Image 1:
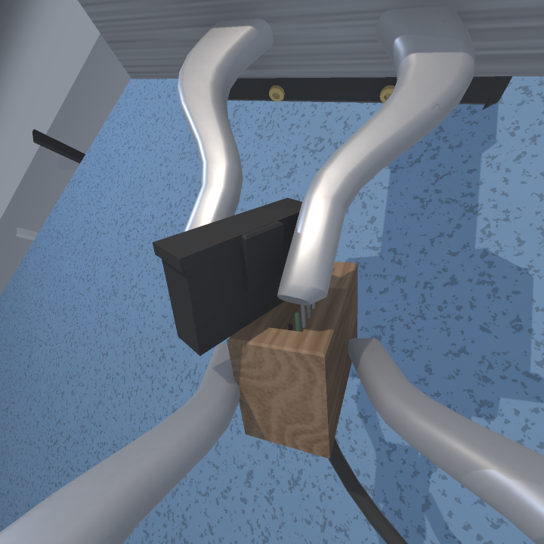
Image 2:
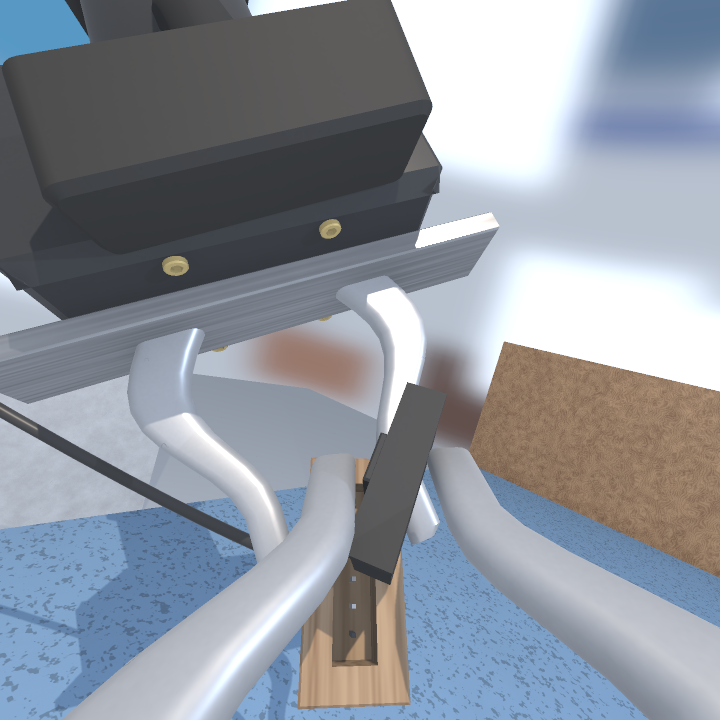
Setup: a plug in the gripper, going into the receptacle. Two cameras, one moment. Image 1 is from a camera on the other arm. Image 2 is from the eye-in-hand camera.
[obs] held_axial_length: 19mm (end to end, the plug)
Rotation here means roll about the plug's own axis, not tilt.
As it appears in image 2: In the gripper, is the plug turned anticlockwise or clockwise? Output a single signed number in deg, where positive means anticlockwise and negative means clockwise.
-23.8
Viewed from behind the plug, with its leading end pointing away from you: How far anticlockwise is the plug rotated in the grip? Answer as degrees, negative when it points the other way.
-23.8
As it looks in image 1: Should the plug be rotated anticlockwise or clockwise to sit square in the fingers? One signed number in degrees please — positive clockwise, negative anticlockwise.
-23.8
